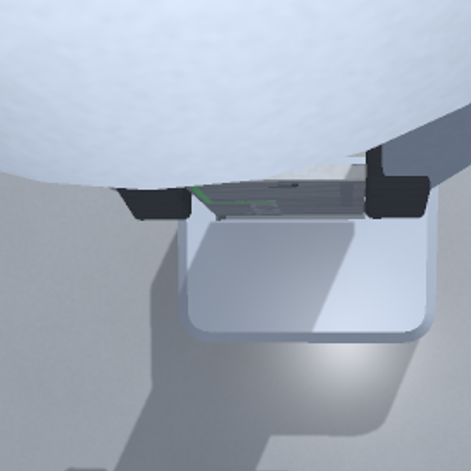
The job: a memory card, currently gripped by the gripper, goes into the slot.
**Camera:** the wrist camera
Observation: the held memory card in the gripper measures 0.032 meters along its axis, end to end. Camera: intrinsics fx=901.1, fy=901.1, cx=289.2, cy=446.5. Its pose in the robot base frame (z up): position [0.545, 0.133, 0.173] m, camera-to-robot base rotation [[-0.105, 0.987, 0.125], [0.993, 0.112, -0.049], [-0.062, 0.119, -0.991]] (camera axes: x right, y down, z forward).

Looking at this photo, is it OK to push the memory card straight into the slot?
Yes. It's lined up and straight, so guide it straight in.
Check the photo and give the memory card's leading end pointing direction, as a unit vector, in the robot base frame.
[0.00, 0.00, -1.00]
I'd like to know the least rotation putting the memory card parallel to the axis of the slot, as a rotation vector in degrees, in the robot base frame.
[0, 0, 0]
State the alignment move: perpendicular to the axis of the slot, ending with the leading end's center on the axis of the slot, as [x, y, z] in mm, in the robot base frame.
[0.0, 0.0, 0.0]
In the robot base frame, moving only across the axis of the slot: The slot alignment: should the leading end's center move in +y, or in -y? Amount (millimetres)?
0.0 mm
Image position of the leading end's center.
(288, 208)
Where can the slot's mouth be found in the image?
(289, 210)
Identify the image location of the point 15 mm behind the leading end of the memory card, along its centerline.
(282, 194)
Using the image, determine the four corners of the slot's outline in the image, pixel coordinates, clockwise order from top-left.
(215, 202), (365, 201), (364, 219), (215, 220)
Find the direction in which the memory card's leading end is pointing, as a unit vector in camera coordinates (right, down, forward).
[0.07, -0.12, 0.99]
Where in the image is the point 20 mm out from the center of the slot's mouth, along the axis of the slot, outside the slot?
(281, 191)
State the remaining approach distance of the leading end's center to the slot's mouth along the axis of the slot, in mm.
Unclear from nearly end-on: roughly 0 to 12 mm. A look from the side would help.
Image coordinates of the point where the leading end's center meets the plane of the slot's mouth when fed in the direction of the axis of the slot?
(289, 210)
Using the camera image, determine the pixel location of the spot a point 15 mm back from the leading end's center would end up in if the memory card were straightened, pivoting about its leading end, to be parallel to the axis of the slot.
(282, 194)
